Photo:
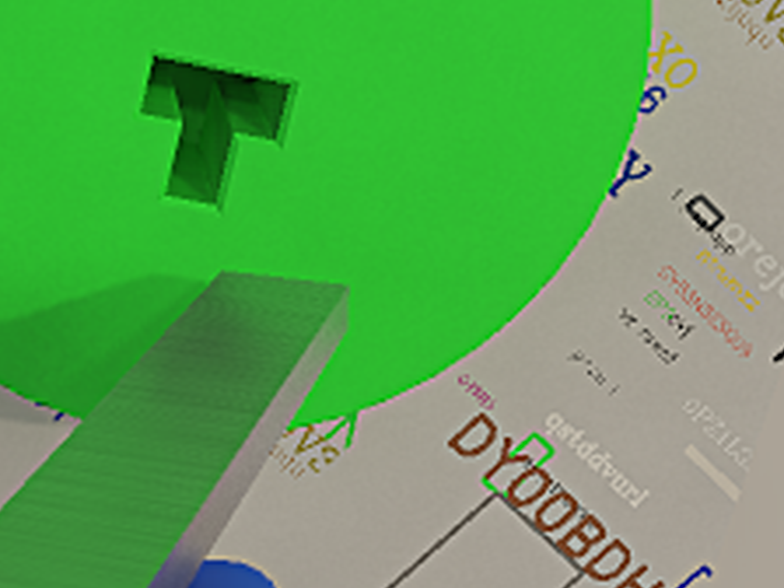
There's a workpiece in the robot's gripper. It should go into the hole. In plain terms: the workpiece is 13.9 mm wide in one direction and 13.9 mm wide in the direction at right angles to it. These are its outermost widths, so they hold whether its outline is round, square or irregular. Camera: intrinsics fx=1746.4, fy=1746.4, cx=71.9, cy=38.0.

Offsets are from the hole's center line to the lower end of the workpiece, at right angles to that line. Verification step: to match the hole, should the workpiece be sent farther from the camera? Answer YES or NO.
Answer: NO

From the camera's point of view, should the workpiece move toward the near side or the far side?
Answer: Toward the near side.

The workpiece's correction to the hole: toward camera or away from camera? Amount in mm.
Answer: Toward camera, 19.8 mm.

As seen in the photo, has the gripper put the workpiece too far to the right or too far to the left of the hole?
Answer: It has put it too far to the right.

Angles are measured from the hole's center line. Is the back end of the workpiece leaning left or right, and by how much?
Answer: Left, 18.2°

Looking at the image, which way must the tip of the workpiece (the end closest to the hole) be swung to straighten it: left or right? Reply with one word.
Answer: left

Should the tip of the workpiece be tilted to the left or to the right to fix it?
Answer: The tip should be tilted to the left.

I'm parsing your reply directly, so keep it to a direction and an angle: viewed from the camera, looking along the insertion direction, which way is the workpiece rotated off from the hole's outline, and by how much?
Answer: counterclockwise 12.2°

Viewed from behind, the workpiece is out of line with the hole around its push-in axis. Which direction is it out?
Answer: Counterclockwise

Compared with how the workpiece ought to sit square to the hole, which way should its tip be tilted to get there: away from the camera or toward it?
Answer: Toward it

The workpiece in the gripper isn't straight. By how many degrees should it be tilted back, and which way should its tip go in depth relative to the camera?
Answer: 11.0°, tip toward the camera
